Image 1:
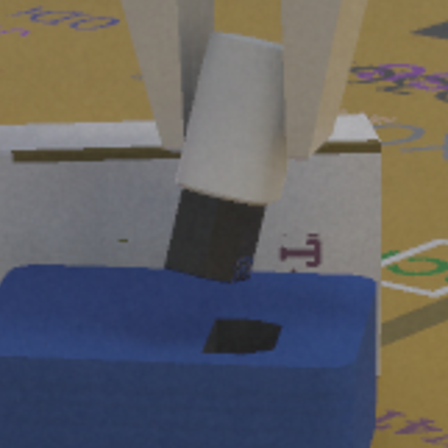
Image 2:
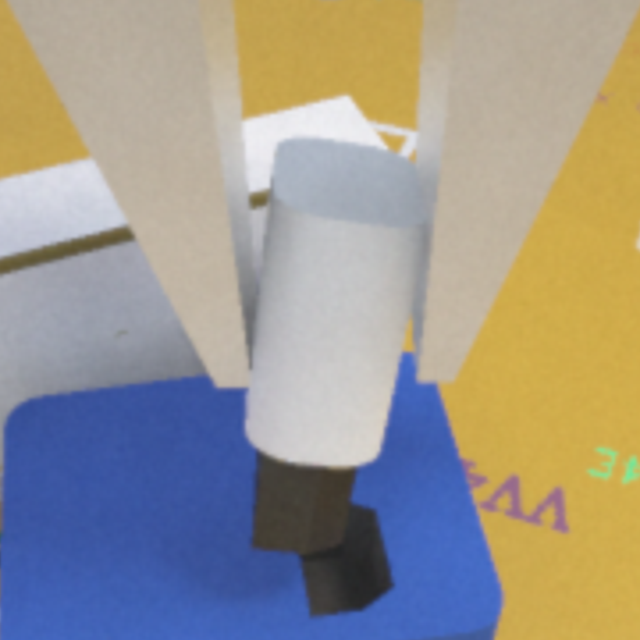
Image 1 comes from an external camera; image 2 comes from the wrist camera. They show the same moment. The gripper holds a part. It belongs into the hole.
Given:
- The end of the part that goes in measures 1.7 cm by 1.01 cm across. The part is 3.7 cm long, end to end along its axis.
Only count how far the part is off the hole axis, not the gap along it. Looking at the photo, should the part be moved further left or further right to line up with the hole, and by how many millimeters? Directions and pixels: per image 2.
Further right, 5.3 mm

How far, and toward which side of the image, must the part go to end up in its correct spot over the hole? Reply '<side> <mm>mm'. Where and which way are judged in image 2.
right 5.3mm

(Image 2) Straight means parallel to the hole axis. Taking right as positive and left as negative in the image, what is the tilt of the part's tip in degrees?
-10°

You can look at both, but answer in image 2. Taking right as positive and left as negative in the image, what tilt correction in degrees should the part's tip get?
10°

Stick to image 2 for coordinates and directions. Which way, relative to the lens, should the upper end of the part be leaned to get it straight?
Toward the lens

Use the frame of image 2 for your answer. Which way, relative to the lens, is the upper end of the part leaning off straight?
Away from the lens

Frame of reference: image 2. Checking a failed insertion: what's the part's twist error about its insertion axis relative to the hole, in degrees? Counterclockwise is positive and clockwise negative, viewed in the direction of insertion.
-9°

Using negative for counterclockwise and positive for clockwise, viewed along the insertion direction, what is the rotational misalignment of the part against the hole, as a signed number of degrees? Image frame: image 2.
+9°

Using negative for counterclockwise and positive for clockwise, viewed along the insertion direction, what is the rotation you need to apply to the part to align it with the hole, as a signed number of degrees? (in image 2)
-9°
